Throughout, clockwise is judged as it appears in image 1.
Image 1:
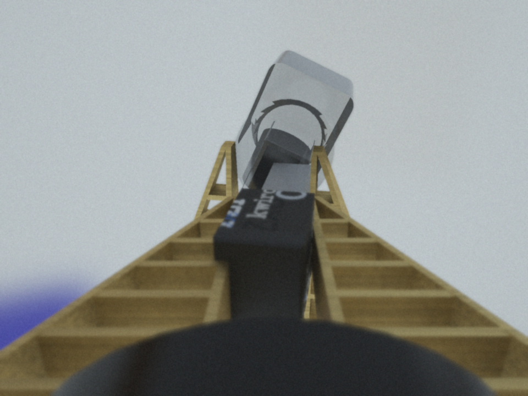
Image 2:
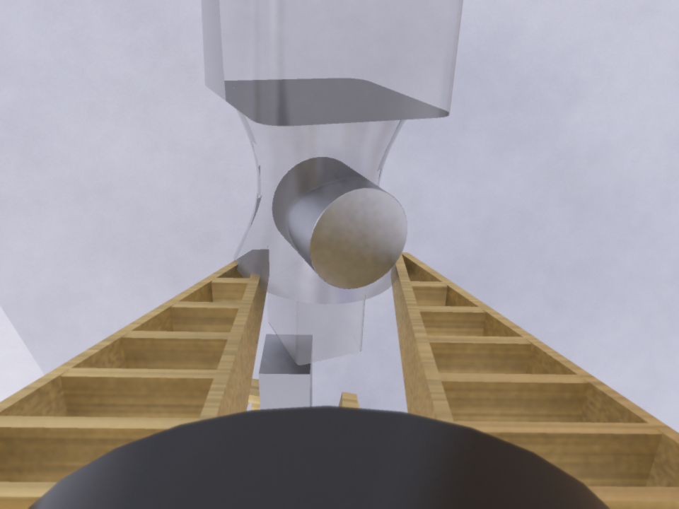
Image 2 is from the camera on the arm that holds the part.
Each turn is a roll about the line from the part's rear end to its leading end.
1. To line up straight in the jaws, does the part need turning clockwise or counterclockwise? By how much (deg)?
Counterclockwise, 24°
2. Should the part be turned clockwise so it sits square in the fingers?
No
